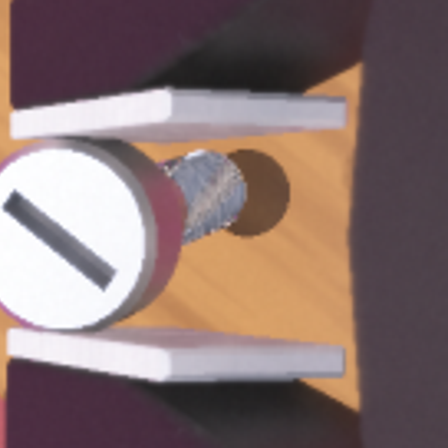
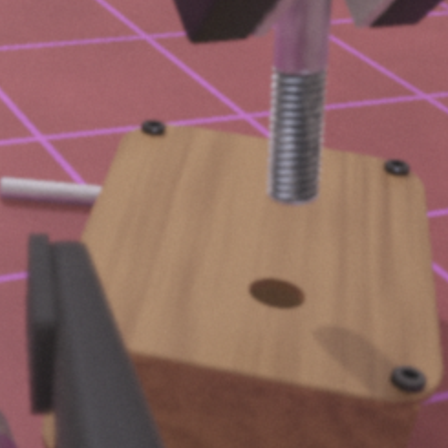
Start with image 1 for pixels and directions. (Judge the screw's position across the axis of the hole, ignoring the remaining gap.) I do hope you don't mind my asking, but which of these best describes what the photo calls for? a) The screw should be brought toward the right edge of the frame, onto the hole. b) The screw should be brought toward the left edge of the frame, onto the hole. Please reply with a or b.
a

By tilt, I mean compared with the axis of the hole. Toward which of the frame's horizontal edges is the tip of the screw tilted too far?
Toward the top edge

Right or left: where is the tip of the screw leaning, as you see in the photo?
right

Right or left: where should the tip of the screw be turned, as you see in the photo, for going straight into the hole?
left
